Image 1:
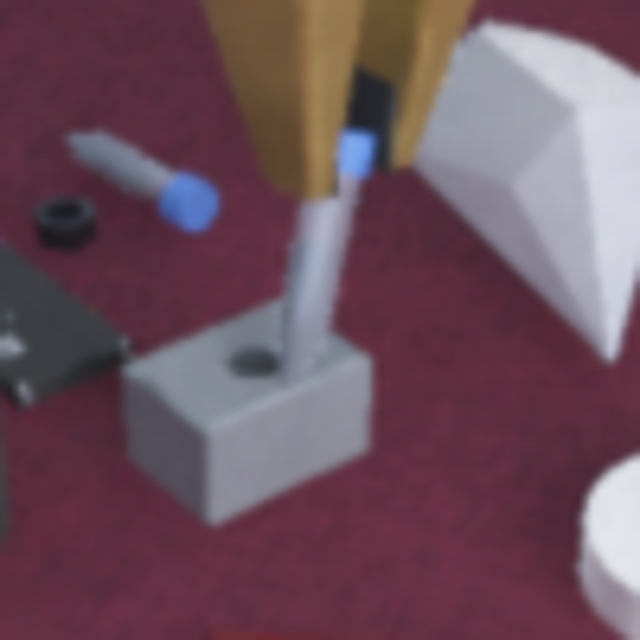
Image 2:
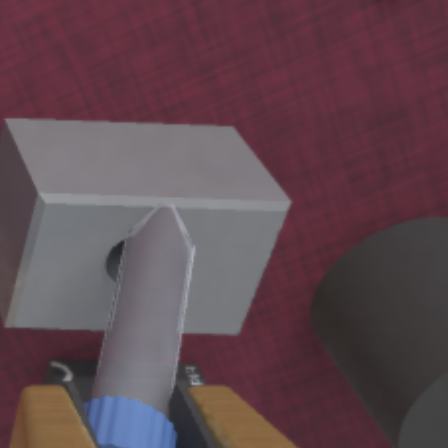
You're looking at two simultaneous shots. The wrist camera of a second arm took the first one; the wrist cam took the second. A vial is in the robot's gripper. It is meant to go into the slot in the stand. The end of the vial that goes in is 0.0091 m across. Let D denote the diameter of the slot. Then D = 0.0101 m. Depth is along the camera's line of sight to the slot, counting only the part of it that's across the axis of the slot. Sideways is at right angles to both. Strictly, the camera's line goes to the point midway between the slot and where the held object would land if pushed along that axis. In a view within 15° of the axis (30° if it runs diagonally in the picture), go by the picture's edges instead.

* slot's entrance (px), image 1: [254, 359]
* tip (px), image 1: [289, 385]
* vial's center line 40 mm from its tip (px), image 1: [334, 167]
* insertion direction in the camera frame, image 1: [0.03, 0.73, 0.68]
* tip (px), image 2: [166, 207]
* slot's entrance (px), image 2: [141, 264]
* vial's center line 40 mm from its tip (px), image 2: [125, 429]
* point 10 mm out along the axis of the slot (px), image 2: [165, 309]
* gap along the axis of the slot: 1 mm
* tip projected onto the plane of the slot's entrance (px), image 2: [164, 204]
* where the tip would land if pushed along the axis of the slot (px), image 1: [289, 388]

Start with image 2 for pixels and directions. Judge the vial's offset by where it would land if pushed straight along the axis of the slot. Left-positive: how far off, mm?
-7 mm

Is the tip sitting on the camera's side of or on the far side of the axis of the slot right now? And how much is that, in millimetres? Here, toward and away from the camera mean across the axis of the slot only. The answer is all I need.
camera's side, 9 mm

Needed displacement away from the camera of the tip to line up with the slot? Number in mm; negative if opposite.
9

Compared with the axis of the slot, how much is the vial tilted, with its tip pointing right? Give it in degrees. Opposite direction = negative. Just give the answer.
26

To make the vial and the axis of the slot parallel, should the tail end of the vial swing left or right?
right
